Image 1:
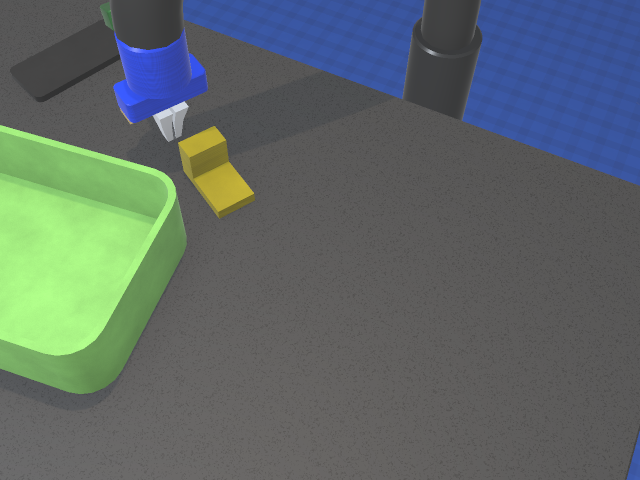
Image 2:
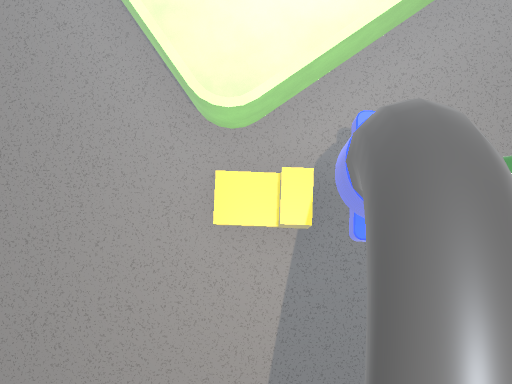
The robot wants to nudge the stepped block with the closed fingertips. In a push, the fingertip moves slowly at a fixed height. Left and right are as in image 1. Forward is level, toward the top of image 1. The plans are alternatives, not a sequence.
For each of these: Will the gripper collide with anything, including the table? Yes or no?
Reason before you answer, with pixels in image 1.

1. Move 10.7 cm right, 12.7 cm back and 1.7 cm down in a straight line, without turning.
Path of the gripper's tip: (172, 135) to (261, 235)
Height above the table: 1.2 cm to -0.5 cm
After 3.0 cm, a finger hits the stepped block at (201, 131).
Answer: Yes

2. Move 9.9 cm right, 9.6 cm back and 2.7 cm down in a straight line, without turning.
Path of the gripper's tip: (172, 135) to (255, 217)
Height above the table: 1.2 cm to -1.5 cm
After 3.0 cm, a finger hits the stepped block at (204, 130).
Answer: Yes
